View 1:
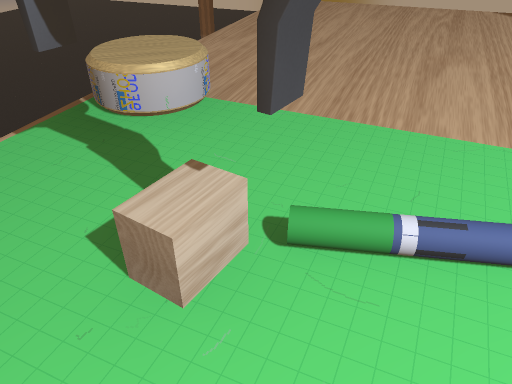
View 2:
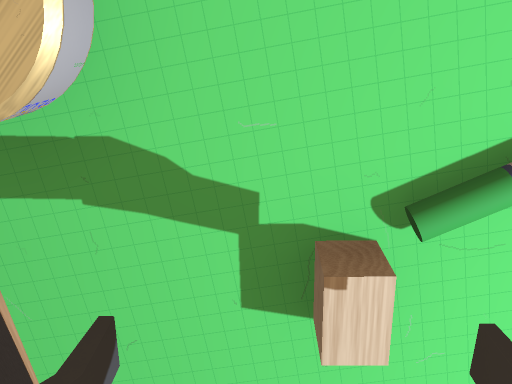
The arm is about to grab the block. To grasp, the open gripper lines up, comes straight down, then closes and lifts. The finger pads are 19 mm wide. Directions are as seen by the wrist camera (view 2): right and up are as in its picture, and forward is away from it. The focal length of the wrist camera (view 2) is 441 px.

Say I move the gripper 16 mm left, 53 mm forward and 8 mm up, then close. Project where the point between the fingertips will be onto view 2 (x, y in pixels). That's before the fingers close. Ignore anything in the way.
(244, 284)

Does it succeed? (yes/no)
no

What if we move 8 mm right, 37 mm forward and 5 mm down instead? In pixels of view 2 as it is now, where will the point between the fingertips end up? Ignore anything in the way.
(305, 325)

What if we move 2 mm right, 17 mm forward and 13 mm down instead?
(297, 367)

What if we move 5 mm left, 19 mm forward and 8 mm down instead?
(275, 349)

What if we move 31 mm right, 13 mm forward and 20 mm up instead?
(383, 270)
